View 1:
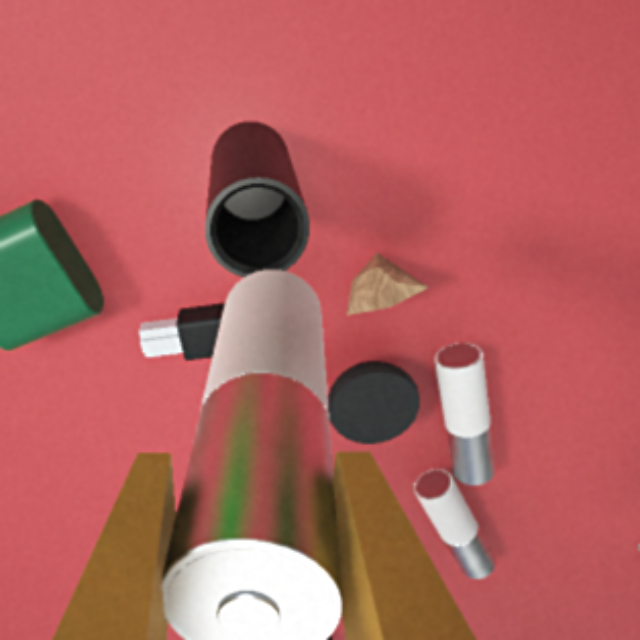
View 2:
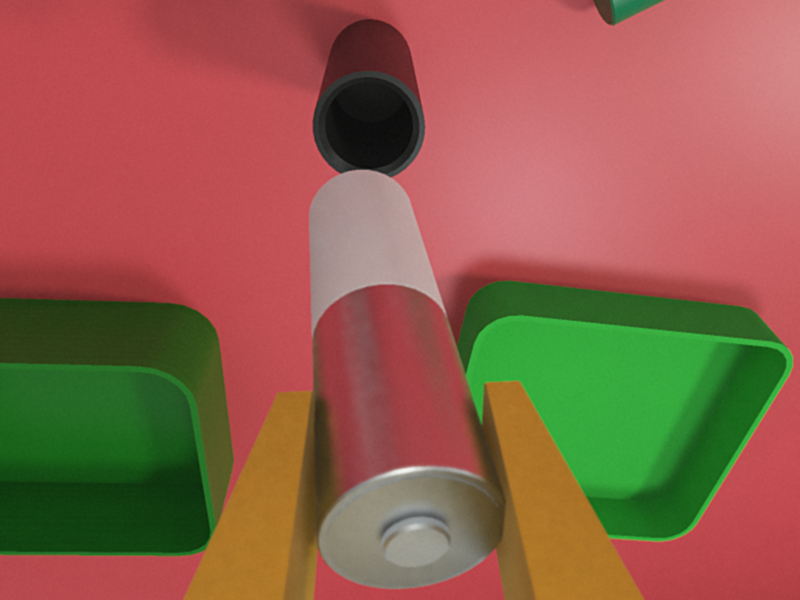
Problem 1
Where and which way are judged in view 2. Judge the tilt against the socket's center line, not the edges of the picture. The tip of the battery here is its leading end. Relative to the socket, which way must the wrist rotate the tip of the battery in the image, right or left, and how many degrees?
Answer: Right, 6 degrees
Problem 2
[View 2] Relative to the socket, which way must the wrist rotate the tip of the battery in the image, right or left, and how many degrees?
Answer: Right, 6 degrees
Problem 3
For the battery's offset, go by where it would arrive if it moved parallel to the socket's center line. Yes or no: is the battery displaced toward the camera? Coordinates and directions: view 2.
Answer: No
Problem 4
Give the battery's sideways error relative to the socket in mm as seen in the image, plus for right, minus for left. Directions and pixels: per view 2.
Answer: -1.0 mm
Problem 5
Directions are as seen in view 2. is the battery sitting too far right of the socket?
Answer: no
